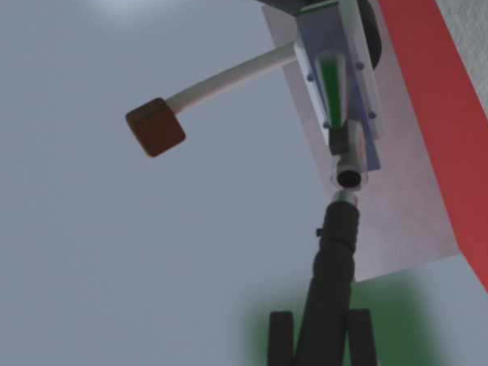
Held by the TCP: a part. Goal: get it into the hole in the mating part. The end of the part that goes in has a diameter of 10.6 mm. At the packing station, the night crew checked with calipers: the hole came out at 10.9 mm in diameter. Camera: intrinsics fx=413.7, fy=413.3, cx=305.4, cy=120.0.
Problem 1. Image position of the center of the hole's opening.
[349, 179]
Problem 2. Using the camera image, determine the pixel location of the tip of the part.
[345, 199]
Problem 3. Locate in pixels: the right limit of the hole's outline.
[361, 179]
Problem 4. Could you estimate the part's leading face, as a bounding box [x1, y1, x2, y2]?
[333, 189, 357, 208]
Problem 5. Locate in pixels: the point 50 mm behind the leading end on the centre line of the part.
[327, 304]
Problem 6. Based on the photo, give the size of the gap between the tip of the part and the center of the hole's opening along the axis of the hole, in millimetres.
11.7 mm
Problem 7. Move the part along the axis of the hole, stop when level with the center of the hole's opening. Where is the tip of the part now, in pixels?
[344, 180]
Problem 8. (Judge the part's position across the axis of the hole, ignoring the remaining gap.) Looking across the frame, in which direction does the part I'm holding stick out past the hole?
To the left.
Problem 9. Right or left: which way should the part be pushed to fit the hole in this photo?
It should be pushed to the right.
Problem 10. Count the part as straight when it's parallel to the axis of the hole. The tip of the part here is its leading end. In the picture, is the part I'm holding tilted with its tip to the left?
No
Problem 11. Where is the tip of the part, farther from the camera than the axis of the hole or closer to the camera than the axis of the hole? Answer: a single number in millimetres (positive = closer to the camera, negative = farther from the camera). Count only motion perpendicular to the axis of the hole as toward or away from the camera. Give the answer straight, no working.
-0.4
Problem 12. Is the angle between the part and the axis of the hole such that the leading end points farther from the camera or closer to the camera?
farther
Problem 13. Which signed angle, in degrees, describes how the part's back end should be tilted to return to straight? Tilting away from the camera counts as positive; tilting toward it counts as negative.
+3°
